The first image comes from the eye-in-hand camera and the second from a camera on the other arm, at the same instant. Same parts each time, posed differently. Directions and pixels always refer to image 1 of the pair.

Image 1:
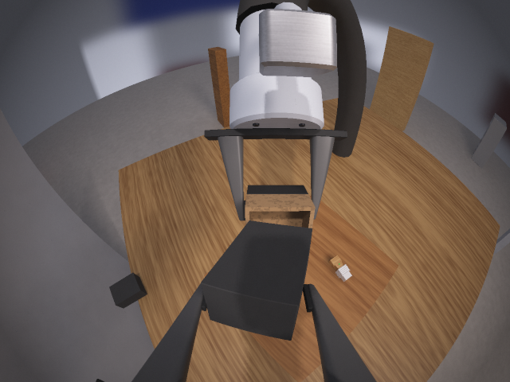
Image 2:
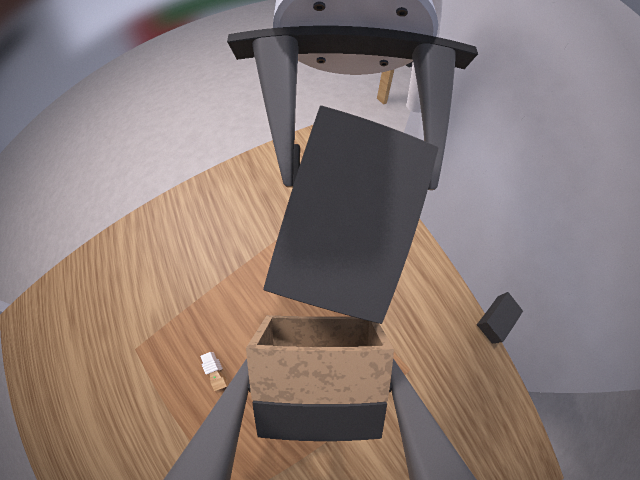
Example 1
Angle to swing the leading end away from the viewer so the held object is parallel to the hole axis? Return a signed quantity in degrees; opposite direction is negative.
-6
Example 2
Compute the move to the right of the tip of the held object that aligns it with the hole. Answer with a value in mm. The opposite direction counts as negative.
1.5

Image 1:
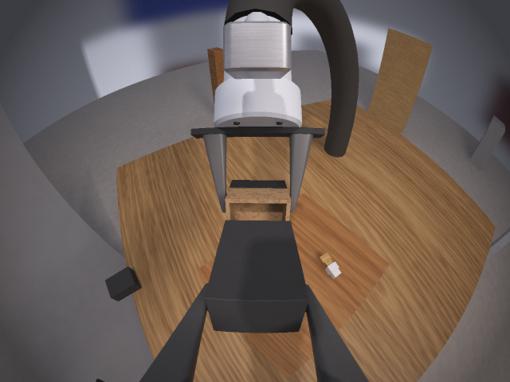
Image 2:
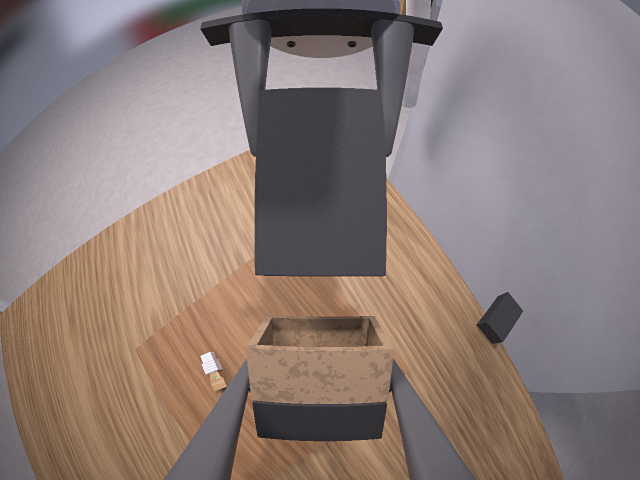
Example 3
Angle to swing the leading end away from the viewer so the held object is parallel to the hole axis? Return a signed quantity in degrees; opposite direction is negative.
0
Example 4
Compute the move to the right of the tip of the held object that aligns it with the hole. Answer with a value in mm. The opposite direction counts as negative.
0.0
